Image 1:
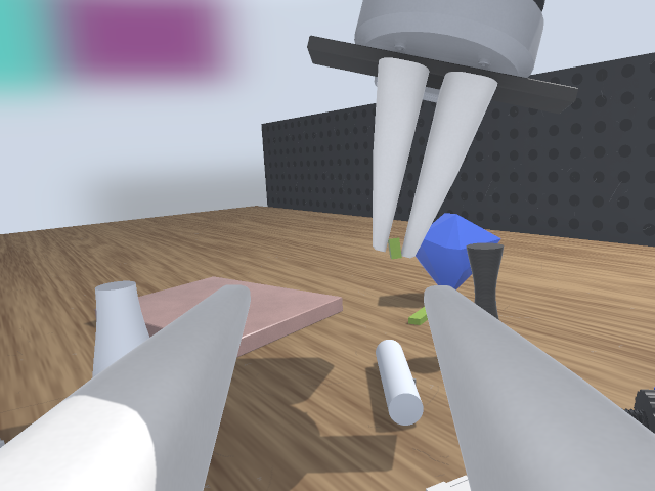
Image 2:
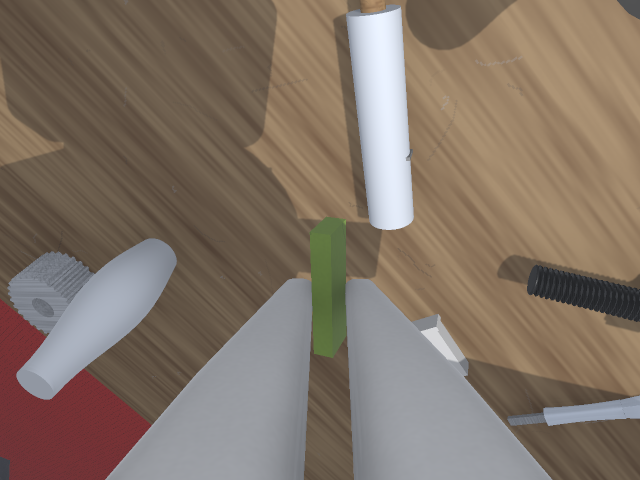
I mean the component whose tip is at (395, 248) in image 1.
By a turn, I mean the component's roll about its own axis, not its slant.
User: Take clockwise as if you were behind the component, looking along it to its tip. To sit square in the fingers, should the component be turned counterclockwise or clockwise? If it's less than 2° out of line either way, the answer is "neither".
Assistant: Counterclockwise

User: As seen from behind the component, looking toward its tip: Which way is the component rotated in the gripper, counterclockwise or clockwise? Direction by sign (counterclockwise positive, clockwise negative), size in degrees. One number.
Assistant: -21
